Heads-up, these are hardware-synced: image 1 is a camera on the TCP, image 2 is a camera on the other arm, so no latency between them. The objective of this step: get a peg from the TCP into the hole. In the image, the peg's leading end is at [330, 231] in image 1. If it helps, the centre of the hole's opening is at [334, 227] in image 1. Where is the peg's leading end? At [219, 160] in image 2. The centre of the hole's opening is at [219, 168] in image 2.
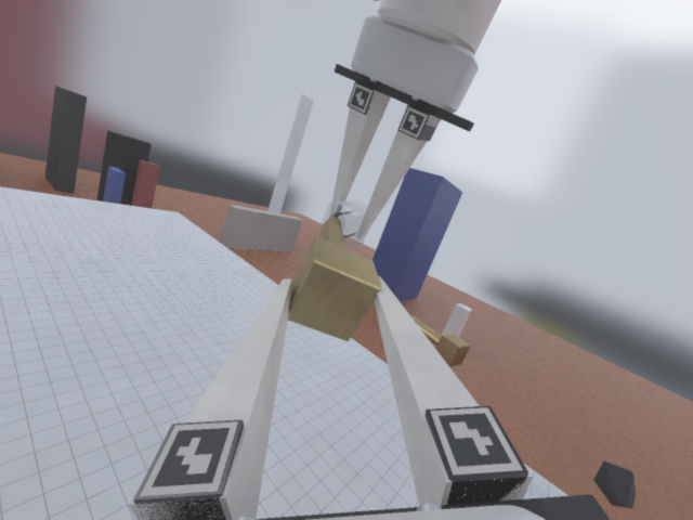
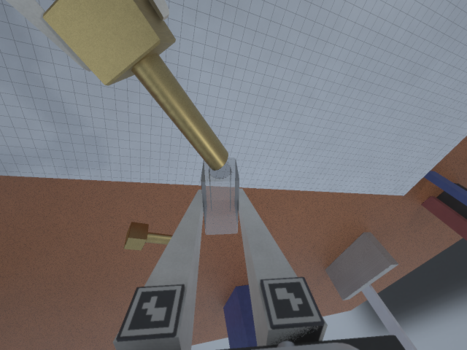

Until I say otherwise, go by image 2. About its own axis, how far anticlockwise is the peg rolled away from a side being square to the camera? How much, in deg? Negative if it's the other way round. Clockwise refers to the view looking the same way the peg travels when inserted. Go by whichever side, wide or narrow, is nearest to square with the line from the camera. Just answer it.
-19
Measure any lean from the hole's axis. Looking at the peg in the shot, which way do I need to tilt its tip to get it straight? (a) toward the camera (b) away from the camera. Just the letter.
a
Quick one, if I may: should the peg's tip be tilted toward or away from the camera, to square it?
Toward
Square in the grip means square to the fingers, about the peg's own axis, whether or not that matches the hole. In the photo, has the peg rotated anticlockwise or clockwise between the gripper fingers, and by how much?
It has rotated 27° clockwise between the fingers.
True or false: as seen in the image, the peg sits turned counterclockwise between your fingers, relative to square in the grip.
False
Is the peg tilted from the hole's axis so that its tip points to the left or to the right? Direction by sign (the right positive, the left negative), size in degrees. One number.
32
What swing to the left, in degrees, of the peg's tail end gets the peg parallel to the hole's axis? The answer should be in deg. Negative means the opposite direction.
-32
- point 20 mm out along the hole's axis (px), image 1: [322, 230]
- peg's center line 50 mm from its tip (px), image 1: [330, 256]
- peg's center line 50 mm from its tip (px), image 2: [175, 101]
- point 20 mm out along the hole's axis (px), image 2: [219, 143]
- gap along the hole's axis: 5.6 mm
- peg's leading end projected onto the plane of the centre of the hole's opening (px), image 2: [219, 166]
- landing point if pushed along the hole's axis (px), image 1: [333, 230]
